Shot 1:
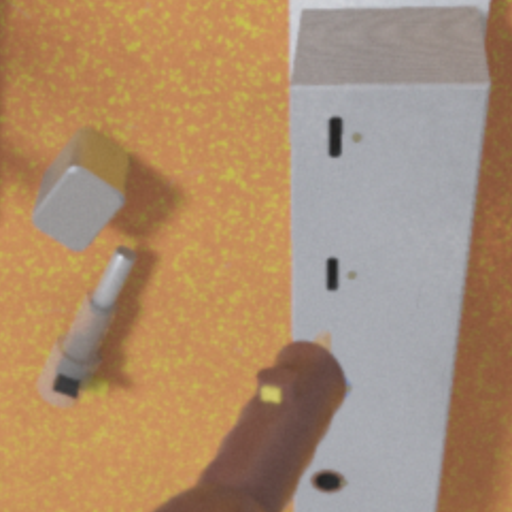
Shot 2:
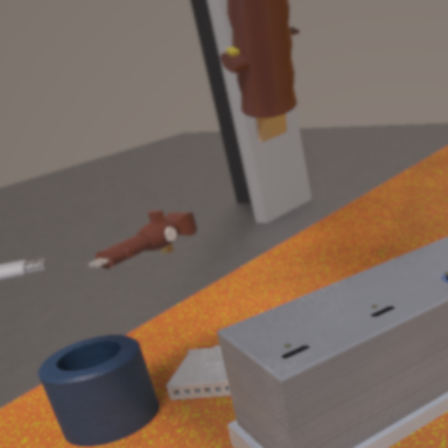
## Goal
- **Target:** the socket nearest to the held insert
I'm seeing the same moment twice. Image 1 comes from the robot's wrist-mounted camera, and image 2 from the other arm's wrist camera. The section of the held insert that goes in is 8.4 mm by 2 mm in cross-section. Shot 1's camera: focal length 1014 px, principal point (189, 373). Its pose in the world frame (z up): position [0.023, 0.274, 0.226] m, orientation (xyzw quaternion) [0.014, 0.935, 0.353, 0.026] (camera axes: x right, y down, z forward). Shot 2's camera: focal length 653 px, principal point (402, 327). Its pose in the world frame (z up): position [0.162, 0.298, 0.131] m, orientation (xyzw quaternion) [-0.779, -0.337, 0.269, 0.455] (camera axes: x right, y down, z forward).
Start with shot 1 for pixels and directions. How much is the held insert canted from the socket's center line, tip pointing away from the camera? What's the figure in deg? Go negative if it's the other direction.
6
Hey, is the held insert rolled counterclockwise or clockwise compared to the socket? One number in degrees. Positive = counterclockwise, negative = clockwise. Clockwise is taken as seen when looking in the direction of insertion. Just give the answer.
3
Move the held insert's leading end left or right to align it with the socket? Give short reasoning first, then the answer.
Tip at (325, 352), socket at (335, 137)
Gap along the axis ≈ 61.8 mm
Pushed straight in, it lands at (338, 151)
Its miss has a component of 4.5 px right
Scale that way ≈ 5.08 px/mm
Offset = 4.5 / 5.08 = 0.9 mm
Final answer: left
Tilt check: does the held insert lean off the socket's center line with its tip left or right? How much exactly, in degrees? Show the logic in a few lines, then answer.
Tip at (325, 352)
30 mm back along its center line: (256, 470)
If it were straight, that would be at (315, 498)
The difference has a component of 60.9 px left
At about 7.57 px/mm, that's 60.9 / 7.57 = 8.0 mm
Its tail end leans asin(8.0 / 30) = 15° that way, so its tip points right
Final answer: 15° right
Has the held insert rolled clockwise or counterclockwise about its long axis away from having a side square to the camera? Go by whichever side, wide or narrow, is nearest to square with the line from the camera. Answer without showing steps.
counterclockwise
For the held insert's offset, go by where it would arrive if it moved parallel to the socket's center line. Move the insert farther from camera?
No
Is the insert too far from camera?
Yes
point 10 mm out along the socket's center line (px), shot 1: (333, 163)
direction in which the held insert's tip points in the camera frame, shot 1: [0.40, -0.54, 0.74]
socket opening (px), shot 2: (295, 351)
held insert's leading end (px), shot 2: (272, 135)
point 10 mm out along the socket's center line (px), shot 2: (291, 322)
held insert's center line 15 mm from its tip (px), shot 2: (266, 77)
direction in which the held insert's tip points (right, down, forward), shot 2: [-0.05, 0.69, 0.73]
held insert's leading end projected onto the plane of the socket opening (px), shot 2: (303, 346)
